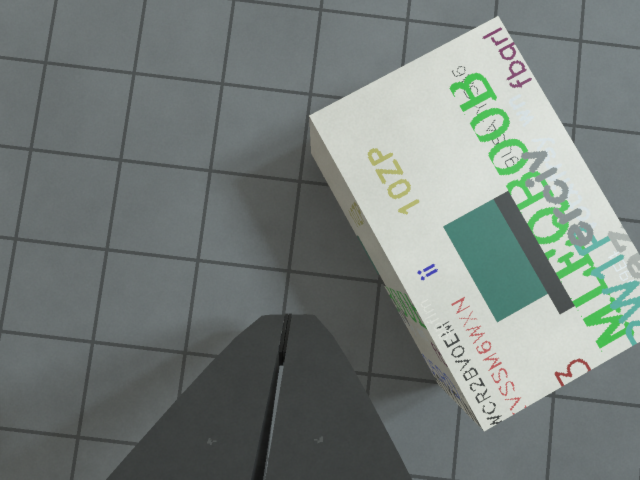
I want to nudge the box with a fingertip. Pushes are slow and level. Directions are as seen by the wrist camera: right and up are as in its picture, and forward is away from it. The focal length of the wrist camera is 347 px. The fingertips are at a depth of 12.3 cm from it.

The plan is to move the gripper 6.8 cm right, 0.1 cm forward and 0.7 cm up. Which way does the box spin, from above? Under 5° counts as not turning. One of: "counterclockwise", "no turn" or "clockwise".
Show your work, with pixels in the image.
The push goes from (288, 319) to (478, 298).
In the image, it goes mostly right.
The center of mass is at (464, 223). Projected to the push's height, it's at (472, 221).
The push's line passes below the center of mass.
Pushing right, below the center of mass, turns it counterclockwise.
Answer: counterclockwise
